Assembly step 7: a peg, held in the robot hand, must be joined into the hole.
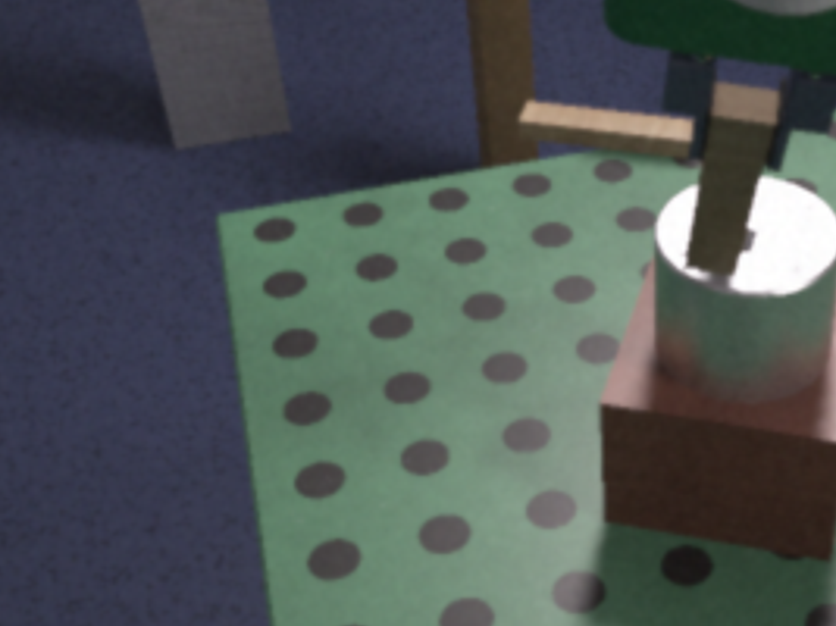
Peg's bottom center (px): [711, 258]

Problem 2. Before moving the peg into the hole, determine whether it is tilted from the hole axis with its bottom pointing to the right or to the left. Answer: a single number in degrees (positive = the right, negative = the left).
-5

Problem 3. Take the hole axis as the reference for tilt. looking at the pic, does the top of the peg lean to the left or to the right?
right
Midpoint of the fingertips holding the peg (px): [736, 143]
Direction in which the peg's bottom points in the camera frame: [-0.09, 0.48, 0.87]

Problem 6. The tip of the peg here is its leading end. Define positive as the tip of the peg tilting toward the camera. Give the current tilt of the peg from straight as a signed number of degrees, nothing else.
-21

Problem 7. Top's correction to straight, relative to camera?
21° away from the camera.
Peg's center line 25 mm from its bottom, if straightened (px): [713, 206]

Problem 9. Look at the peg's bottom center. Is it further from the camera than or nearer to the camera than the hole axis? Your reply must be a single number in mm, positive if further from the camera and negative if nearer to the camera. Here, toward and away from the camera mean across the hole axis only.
-21.5

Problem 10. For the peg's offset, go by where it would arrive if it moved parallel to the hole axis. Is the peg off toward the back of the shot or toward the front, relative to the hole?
Toward the front
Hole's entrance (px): [726, 237]
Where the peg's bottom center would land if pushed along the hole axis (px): [711, 271]
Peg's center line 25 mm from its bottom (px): [718, 224]
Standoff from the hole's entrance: 6.5 mm
